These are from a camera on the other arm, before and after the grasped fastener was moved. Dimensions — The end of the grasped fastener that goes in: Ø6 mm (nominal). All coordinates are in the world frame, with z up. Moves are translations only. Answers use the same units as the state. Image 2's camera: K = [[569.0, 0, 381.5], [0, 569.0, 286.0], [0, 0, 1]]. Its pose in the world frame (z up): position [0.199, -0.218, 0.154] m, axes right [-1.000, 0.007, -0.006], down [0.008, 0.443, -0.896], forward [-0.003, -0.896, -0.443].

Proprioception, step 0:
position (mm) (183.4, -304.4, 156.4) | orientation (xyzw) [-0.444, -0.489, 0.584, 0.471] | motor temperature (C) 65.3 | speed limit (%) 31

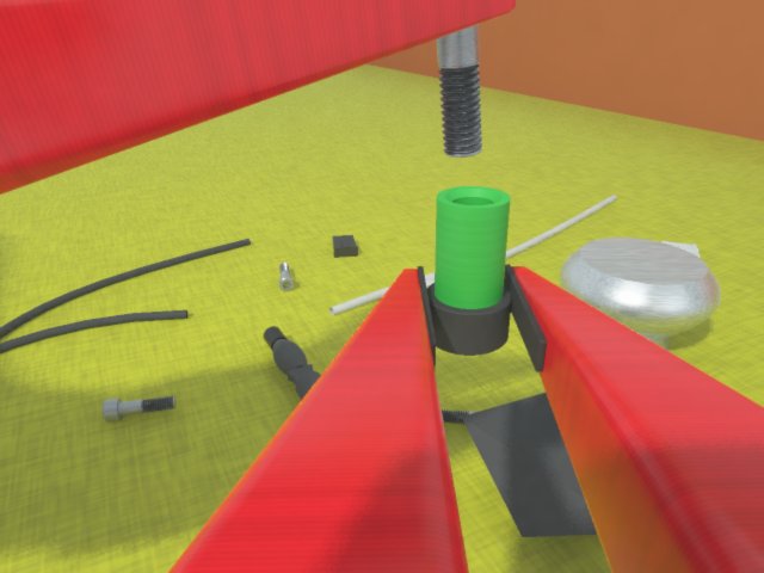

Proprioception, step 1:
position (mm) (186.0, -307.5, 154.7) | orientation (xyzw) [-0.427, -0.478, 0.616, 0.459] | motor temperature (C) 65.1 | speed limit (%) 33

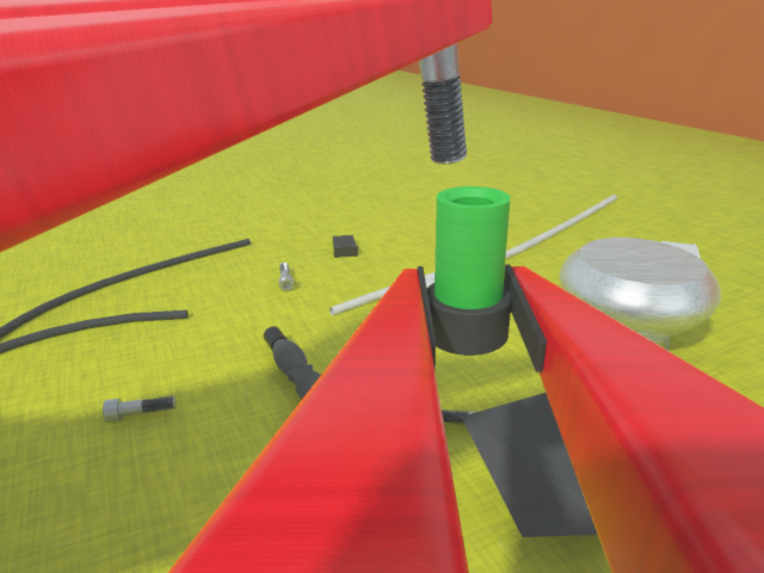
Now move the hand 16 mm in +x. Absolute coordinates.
(202.0, -307.5, 154.7)
